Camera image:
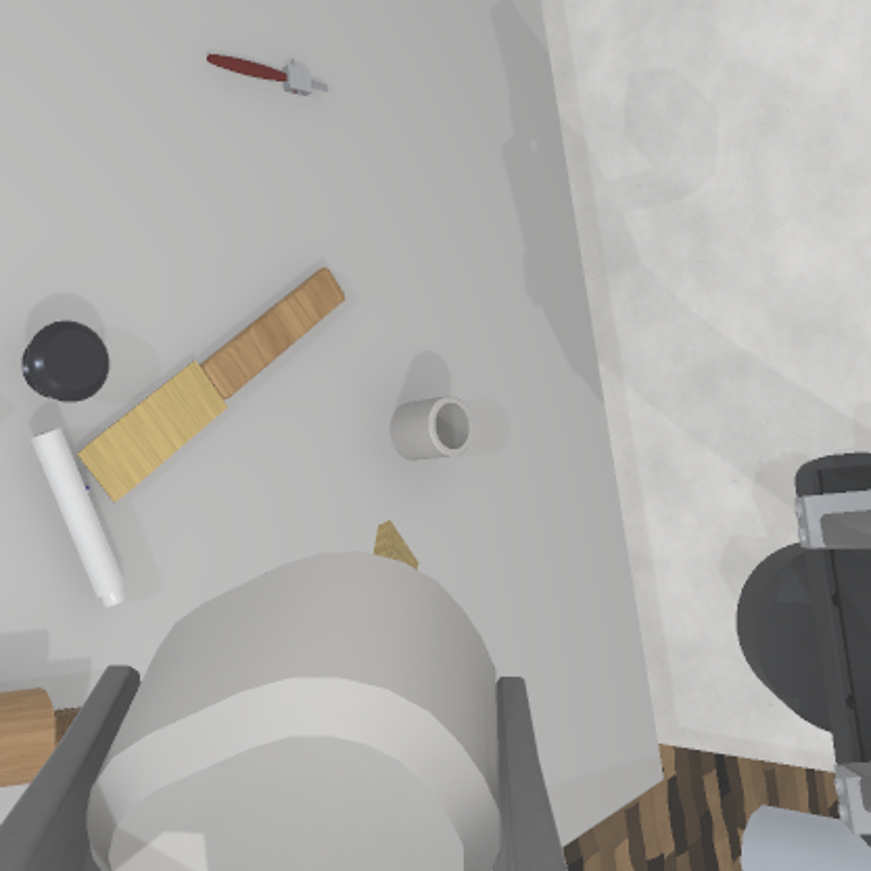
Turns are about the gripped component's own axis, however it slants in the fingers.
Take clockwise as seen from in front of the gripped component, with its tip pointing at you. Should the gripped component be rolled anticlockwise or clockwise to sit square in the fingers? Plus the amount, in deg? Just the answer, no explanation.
31° anticlockwise

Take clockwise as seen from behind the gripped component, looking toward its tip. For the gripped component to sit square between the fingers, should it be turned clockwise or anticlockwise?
Clockwise

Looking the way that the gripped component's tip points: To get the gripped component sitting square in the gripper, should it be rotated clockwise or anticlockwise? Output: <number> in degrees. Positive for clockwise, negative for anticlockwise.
+31

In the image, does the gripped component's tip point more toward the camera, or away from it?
Away

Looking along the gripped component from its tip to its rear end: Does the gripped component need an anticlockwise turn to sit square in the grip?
Yes
